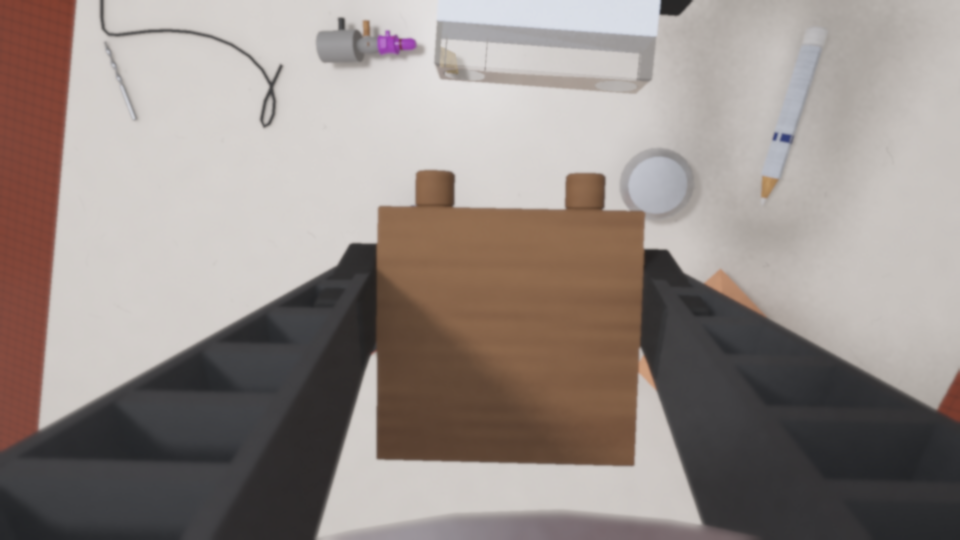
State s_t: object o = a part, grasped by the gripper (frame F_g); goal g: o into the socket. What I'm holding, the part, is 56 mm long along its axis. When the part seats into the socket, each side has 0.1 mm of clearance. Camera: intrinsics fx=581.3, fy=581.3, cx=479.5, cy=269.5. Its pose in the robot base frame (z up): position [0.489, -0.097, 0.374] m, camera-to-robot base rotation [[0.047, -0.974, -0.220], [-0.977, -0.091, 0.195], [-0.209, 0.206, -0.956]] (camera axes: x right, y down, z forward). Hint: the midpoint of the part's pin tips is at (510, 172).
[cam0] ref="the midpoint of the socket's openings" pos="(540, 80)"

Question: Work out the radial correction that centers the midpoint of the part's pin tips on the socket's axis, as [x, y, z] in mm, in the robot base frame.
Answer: [-0.1, -4.2, -0.9]
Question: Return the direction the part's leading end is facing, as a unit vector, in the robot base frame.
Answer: [0.99, 0.06, -0.13]
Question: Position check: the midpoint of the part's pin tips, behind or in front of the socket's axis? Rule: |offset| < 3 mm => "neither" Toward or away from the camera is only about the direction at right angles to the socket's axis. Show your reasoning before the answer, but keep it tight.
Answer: Leading end at (510, 172), socket at (540, 80)
Gap along the axis ≈ 18.1 mm
Pushed straight in, it lands at (517, 78)
Its miss has a component of 0.5 px toward the viewer
Scale that way ≈ 1.31 px/mm
Offset = 0.5 / 1.31 = 0.4 mm
Answer: neither
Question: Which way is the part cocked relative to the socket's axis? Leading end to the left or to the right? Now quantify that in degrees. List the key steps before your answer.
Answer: Leading end at (510, 172)
50 mm back along its center line: (504, 419)
If it were straight, that would be at (490, 419)
The difference has a component of 14.0 px to the right
At about 4.91 px/mm, that's 14.0 / 4.91 = 2.9 mm
Its back end leans asin(2.9 / 50) = 3° that way, so its leading end points to the left
Answer: left, 3 degrees
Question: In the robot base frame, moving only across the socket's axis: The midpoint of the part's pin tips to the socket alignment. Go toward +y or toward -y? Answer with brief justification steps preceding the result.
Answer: Move to the right ≈ 4.3 mm, along [-0.02, -0.99, -0.14]
Move away from the viewer ≈ 0.4 mm, along [-0.15, 0.14, -0.98]
y: 4.3 × -0.99 + 0.4 × 0.14 = -4.2 mm
Answer: -y
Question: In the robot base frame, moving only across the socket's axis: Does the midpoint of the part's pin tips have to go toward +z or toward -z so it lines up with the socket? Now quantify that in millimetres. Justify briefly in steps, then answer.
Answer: Move to the right ≈ 4.3 mm, along [-0.02, -0.99, -0.14]
Move away from the viewer ≈ 0.4 mm, along [-0.15, 0.14, -0.98]
z: 4.3 × -0.14 + 0.4 × -0.98 = -1.0 mm
Answer: -z, 1.0 mm
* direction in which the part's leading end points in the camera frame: [0.02, -1.00, -0.08]
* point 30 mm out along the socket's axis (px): (527, 234)
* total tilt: 3 degrees
